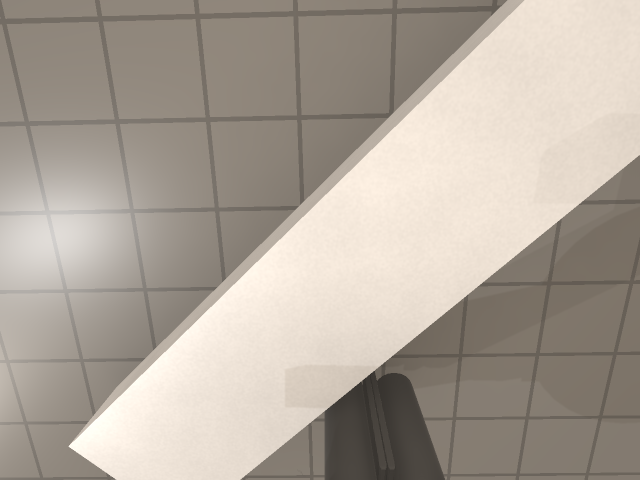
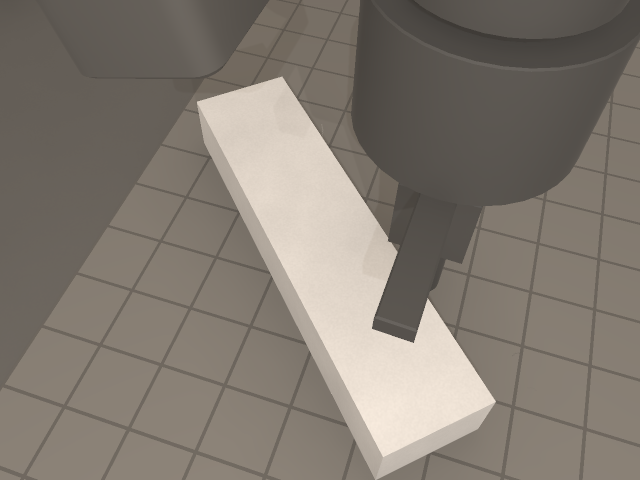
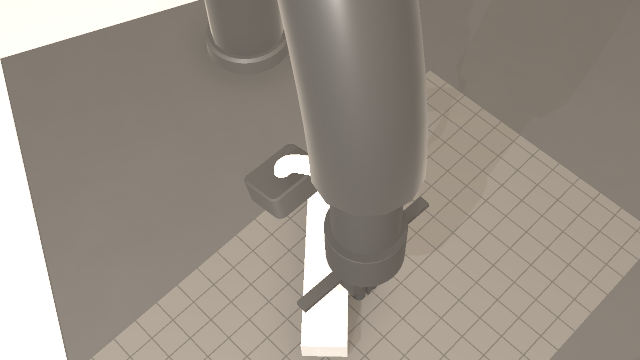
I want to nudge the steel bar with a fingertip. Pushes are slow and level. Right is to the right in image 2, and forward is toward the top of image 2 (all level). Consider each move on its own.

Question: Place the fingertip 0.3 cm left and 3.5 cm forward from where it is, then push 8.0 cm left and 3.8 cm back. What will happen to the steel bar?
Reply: It slides, and turns counterclockwise by about 50° (seen from above).

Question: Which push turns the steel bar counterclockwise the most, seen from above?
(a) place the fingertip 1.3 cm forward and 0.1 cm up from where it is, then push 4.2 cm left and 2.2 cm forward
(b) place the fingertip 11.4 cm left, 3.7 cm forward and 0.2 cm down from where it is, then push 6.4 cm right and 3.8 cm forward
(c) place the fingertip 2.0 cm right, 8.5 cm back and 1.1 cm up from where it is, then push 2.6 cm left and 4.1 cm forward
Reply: (a)
